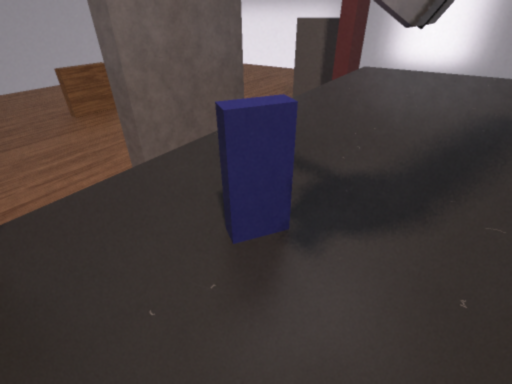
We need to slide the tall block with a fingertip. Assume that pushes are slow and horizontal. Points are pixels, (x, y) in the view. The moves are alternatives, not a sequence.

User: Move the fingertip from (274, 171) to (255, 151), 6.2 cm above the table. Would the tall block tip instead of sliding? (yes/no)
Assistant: yes

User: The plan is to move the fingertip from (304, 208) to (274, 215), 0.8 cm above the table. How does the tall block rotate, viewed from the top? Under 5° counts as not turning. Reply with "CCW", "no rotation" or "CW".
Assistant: no rotation

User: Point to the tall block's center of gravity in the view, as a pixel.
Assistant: (256, 173)

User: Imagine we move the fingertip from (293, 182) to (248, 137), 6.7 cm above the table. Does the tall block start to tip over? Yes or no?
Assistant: Yes

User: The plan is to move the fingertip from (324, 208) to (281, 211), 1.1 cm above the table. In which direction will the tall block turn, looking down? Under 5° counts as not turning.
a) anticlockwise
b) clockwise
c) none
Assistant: c
